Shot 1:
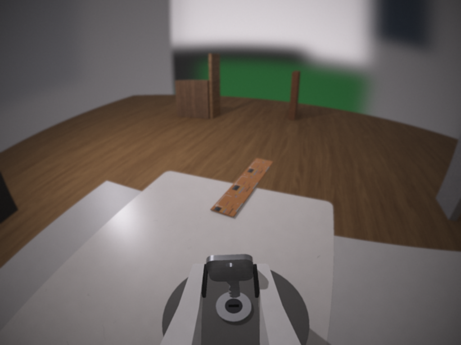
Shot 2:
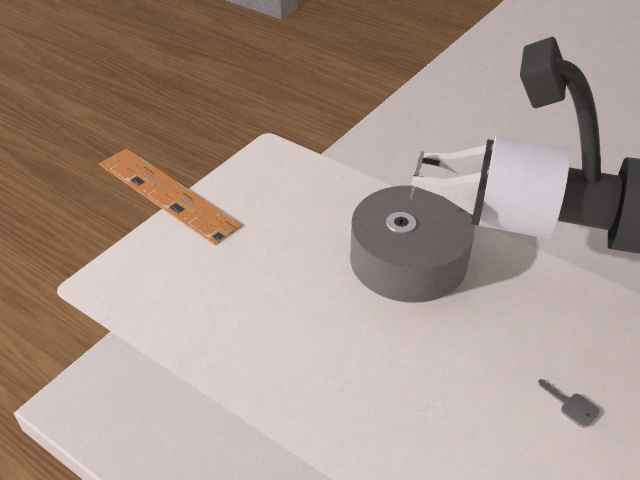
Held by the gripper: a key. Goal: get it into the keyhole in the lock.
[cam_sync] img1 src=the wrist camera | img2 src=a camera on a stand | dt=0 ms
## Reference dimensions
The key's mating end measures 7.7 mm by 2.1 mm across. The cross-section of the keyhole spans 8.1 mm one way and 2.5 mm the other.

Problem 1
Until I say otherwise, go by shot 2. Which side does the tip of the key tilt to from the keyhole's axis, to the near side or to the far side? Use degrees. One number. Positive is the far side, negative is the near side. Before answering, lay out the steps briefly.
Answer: Tip at (410, 199)
50 mm back along its center line: (420, 158)
If it were straight, that would be at (416, 154)
The difference has a component of 2.9 px to the near side
At about 0.72 px/mm, that's 2.9 / 0.72 = 4.0 mm
Its tail end leans asin(4.0 / 50) = 5° that way, so its tip points to the far side
Final answer: 5

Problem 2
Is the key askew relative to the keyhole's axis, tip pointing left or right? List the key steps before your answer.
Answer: Tip at (410, 199)
50 mm back along its center line: (420, 158)
If it were straight, that would be at (416, 154)
The difference has a component of 5.3 px right
At about 1.2 px/mm, that's 5.3 / 1.2 = 4.4 mm
Its tail end leans asin(4.4 / 50) = 5° that way, so its tip points left
Final answer: left
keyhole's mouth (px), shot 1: (233, 305)
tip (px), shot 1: (234, 296)
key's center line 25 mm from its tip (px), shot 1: (232, 280)
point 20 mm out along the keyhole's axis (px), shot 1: (234, 294)
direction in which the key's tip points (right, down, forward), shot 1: [0.07, 0.81, 0.58]
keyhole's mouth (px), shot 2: (401, 221)
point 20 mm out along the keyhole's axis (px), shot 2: (403, 205)
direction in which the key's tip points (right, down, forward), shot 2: [-0.07, 0.66, 0.75]
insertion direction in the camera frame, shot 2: [0.00, 0.73, 0.69]
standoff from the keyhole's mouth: 27.7 mm
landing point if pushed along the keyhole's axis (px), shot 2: (407, 222)
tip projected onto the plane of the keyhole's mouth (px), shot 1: (233, 312)
